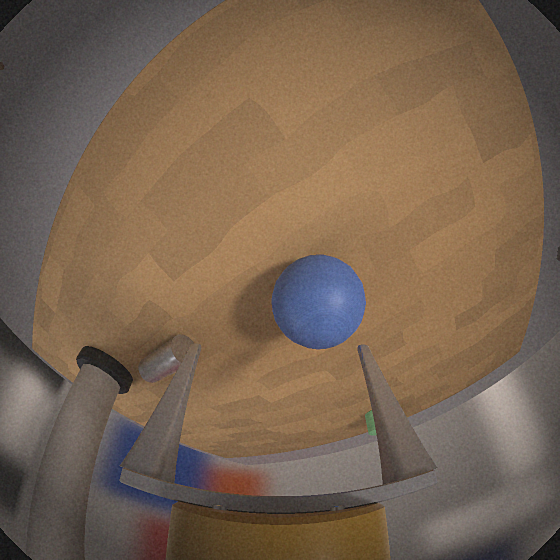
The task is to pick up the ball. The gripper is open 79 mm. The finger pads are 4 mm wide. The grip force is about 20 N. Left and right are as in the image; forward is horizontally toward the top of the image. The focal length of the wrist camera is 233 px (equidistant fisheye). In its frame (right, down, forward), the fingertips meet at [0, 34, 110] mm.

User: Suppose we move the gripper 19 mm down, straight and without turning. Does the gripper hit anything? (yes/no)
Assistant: yes
